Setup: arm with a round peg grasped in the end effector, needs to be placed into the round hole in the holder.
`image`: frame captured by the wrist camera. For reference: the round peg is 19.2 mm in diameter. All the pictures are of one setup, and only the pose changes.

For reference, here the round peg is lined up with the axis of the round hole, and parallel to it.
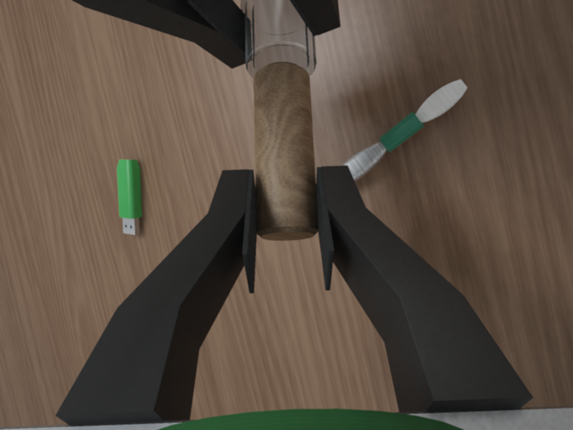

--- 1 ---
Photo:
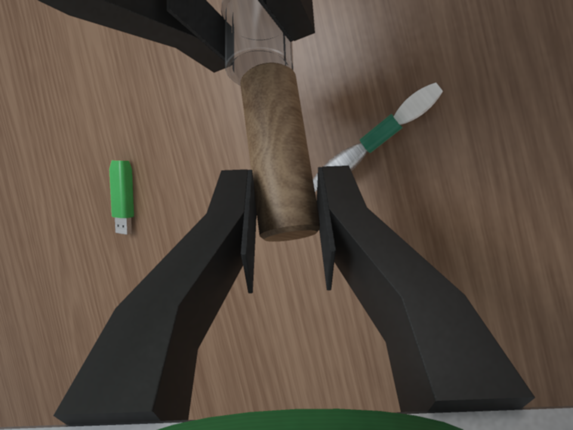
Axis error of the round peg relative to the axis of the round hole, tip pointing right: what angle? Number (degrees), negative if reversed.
-6
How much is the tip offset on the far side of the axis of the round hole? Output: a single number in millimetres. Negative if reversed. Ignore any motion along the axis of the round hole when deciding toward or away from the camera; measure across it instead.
-5.1
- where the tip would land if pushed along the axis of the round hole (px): (267, 61)
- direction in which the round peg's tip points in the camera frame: [-0.14, -0.97, 0.22]

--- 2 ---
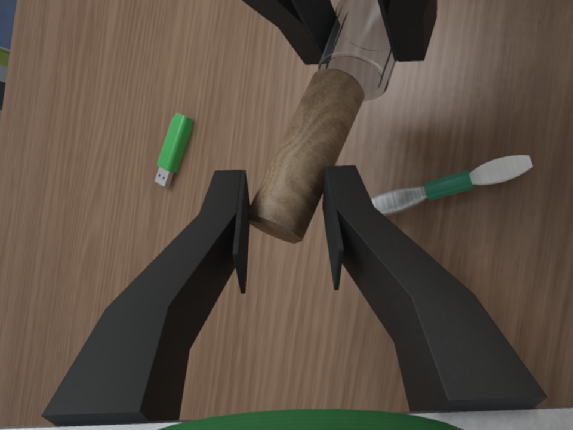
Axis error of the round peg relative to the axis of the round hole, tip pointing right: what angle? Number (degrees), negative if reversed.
4
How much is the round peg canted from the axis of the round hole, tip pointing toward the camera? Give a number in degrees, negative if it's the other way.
0
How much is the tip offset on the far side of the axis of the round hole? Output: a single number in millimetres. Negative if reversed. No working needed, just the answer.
1.4
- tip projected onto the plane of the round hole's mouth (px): (341, 78)
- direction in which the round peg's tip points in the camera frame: [0.40, -0.89, 0.21]

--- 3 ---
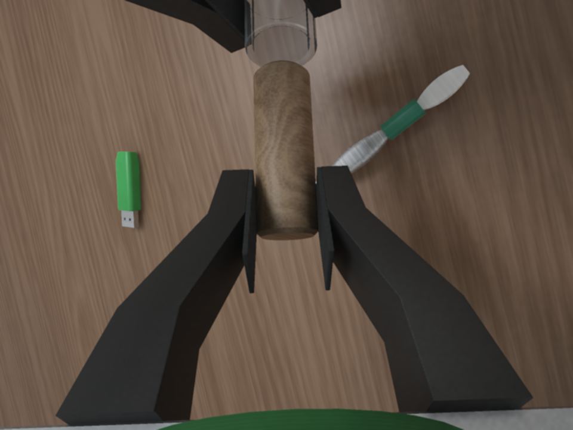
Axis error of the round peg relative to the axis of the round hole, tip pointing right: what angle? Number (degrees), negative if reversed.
0
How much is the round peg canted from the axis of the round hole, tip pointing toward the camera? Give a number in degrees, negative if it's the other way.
1
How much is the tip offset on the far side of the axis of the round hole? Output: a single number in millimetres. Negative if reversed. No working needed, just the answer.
1.9
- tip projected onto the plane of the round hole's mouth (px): (280, 53)
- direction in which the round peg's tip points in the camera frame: [-0.04, -0.98, 0.20]

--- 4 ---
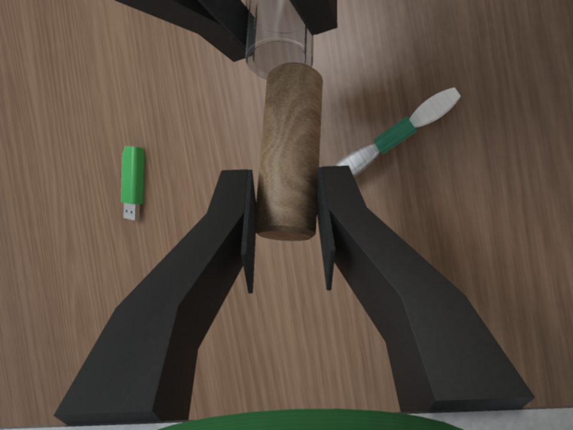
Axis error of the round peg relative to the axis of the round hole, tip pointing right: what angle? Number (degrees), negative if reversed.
1
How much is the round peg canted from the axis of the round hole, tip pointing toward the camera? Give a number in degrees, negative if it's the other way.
0
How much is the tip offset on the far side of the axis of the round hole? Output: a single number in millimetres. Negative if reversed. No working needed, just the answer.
-4.4
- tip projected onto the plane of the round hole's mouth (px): (295, 55)
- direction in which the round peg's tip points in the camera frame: [0.06, -0.97, 0.23]

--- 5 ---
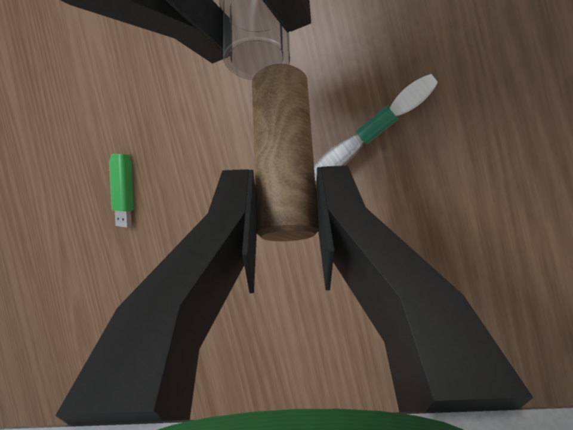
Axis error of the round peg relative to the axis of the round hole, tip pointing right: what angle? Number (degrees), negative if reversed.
-1
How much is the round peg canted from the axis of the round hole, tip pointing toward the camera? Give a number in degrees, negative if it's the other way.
-2
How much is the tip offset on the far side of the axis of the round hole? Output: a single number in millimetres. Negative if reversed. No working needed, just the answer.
-5.1
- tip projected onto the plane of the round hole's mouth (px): (278, 51)
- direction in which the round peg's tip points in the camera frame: [-0.05, -0.97, 0.25]

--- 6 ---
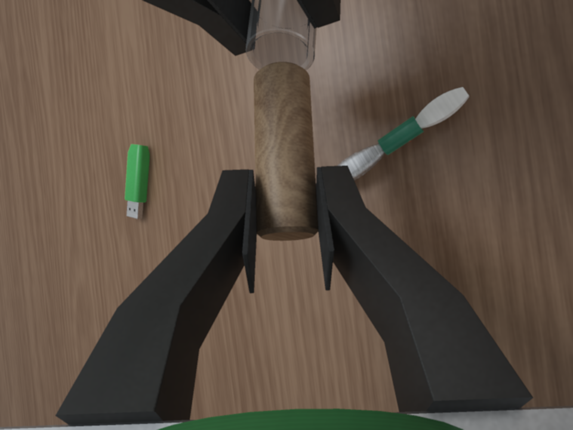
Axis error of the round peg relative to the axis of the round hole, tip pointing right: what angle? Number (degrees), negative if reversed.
-7
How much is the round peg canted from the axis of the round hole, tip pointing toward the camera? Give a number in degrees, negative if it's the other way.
2
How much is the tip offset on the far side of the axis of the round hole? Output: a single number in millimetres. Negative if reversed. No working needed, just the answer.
-1.5
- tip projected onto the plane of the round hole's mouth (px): (283, 53)
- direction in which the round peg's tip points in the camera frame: [-0.04, -0.97, 0.22]

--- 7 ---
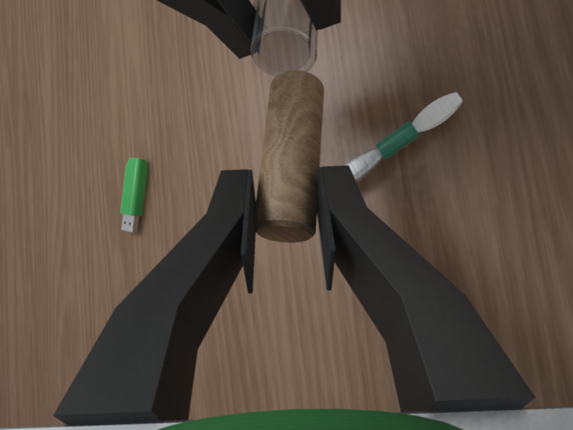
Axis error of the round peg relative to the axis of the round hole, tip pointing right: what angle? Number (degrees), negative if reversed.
1
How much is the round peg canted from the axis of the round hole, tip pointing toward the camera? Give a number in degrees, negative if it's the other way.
1
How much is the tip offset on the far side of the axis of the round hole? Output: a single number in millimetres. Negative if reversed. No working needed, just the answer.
0.1
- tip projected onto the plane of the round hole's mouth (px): (299, 57)
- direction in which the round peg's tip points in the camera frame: [0.08, -0.93, 0.35]
